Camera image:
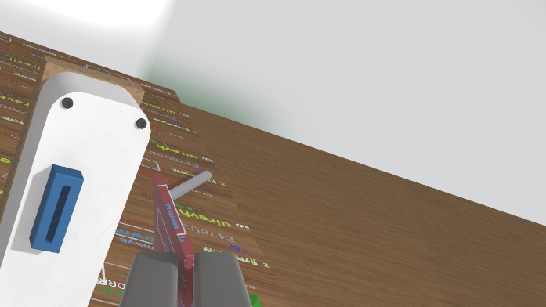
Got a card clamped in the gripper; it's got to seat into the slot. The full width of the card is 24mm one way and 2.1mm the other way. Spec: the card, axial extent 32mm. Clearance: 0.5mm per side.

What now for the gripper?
Swing the card's back end 5° right and 8° toward the camera, pivoting on its leading end. Twist it 23° clockwise, as seen from its back end. Shift the card 28.7 mm left and 36.0 mm away from the camera. Then slide it straight in.
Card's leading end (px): (157, 212)
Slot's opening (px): (57, 214)
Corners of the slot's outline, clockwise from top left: (63, 185), (70, 187), (51, 243), (44, 241)
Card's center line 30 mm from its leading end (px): (186, 291)
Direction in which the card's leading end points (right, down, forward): [-0.24, -0.60, 0.76]
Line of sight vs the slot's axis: 28°
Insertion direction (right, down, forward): [-0.29, -0.46, 0.84]
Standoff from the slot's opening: 86.5 mm
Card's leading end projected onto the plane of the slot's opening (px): (96, 104)
